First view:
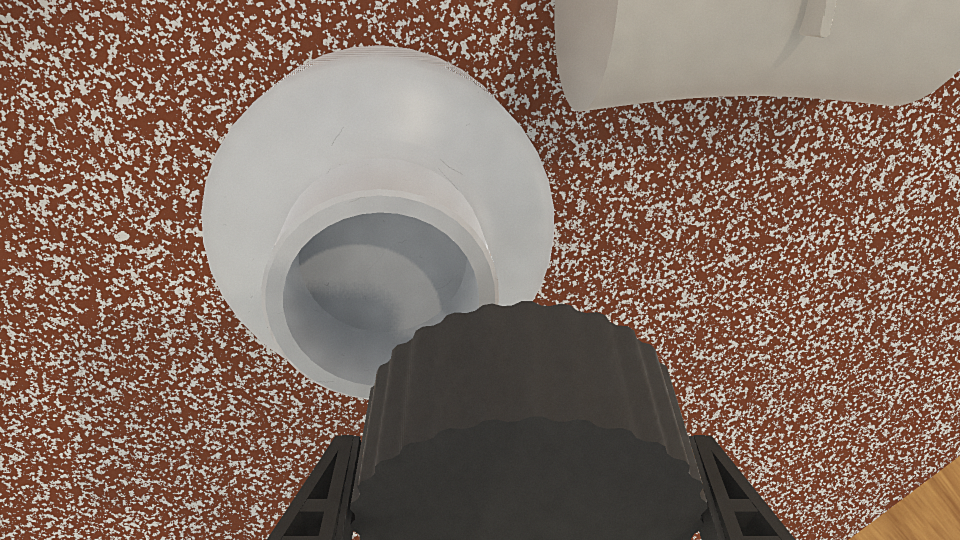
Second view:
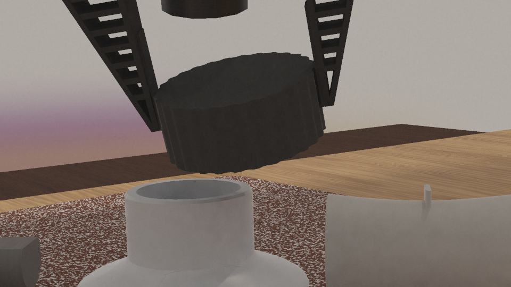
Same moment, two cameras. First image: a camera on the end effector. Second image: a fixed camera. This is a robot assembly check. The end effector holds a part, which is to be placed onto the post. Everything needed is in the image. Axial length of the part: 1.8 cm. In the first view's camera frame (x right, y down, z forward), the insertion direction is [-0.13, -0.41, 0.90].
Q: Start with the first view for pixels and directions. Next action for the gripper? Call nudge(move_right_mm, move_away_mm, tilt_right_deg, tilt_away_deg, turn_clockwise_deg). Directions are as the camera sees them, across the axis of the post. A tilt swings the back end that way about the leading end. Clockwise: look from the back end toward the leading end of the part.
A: nudge(-18.4, -13.2, 9, -14, 0)
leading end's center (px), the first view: (520, 412)
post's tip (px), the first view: (383, 304)
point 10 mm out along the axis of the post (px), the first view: (382, 335)
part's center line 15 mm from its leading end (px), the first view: (525, 504)
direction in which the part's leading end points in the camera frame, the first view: [0.00, -0.63, 0.77]
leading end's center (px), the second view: (246, 139)
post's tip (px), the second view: (188, 188)
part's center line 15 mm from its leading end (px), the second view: (236, 89)
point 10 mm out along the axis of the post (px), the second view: (187, 155)
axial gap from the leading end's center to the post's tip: 16.2 mm
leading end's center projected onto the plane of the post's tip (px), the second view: (248, 195)
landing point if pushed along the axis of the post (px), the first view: (502, 354)

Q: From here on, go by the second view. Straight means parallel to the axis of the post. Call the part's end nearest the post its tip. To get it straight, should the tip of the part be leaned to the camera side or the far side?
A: Lean it 14° to the camera side.

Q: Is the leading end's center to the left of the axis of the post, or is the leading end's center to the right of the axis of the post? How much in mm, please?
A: right, 17.3 mm

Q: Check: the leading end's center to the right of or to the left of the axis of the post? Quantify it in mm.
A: right, 17.3 mm
